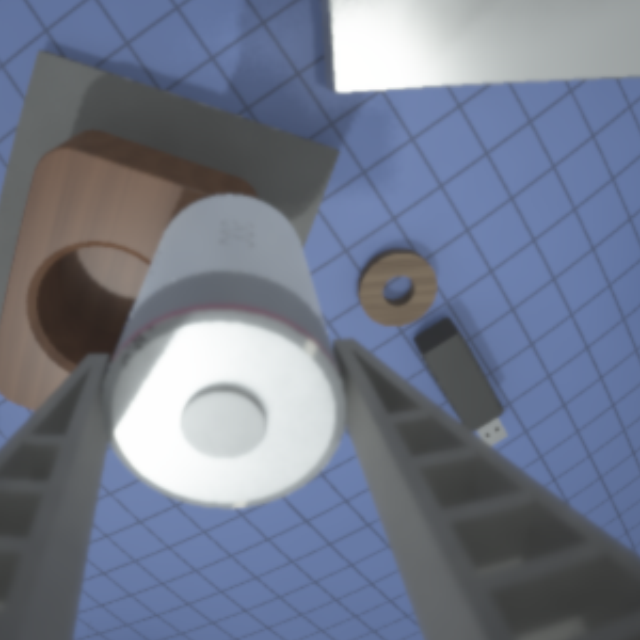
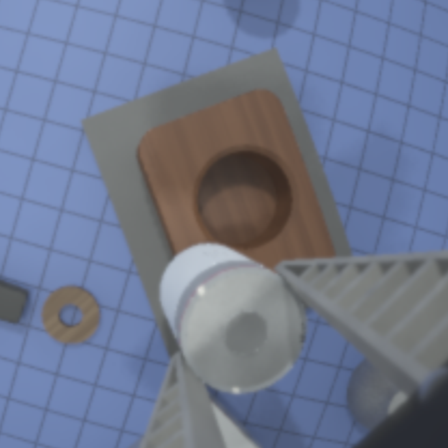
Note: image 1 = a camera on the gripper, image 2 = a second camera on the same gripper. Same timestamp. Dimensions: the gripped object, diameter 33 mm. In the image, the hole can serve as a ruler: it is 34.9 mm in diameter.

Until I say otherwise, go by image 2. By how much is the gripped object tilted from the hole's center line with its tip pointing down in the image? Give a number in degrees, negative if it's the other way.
-1
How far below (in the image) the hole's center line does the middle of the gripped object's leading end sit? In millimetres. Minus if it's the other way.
31.3
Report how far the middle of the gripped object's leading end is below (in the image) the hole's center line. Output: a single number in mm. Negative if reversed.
31.3
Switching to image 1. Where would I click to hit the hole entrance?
(102, 317)
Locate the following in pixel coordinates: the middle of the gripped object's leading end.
(230, 265)
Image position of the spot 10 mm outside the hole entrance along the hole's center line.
(93, 336)
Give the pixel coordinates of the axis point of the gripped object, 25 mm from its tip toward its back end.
(228, 311)
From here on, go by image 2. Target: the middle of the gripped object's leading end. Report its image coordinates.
(207, 291)
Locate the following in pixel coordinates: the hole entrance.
(246, 200)
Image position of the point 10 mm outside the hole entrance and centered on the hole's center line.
(253, 200)
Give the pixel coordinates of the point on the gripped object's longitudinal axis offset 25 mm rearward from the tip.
(220, 304)
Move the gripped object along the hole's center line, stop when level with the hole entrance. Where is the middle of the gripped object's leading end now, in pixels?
(206, 289)
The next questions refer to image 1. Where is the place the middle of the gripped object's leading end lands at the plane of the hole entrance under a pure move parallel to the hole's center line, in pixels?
(230, 260)
